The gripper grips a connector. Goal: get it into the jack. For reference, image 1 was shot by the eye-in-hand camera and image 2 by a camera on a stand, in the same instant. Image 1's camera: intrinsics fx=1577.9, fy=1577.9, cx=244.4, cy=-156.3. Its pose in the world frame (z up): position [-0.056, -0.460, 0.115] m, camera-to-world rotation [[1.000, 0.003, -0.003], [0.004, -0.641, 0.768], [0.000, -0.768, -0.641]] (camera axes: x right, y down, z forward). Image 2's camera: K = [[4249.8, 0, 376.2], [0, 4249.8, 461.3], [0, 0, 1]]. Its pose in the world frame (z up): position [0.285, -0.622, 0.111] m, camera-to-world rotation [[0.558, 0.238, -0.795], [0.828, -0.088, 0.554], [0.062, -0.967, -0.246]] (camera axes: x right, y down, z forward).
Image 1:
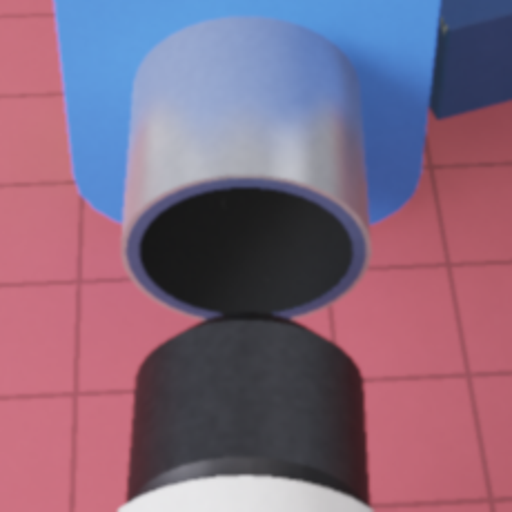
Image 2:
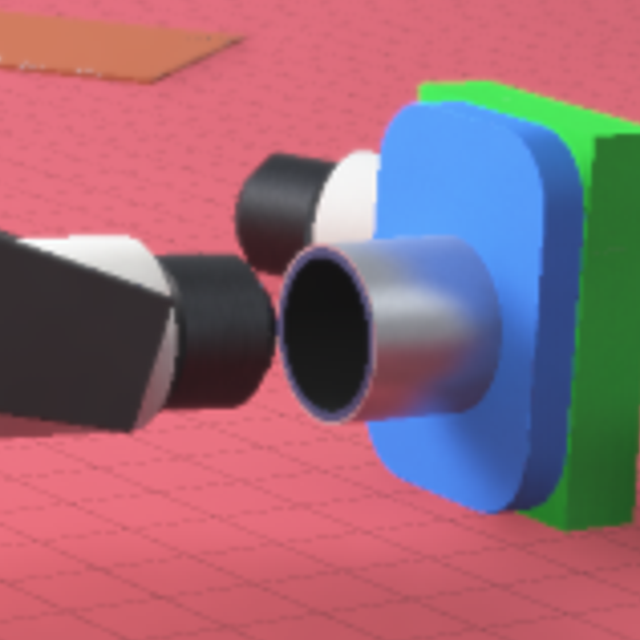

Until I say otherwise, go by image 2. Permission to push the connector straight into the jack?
Not yet. Swing the connector's tail end 2.2° down in the image, pivoting on its tip. Move the connector 1.1 mm down in the image and 0.6 mm away from the camera. Then guide it straight in.
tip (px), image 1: (249, 360)
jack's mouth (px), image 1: (246, 253)
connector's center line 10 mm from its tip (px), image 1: (248, 499)
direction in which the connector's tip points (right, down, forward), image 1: [0.01, -0.61, 0.79]
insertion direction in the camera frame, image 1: [0.00, -0.64, 0.77]
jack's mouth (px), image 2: (325, 334)
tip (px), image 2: (248, 329)
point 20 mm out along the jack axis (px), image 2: (153, 349)
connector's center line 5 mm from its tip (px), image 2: (204, 331)
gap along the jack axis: 9.4 mm
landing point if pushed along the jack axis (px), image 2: (328, 323)
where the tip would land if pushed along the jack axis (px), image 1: (249, 243)
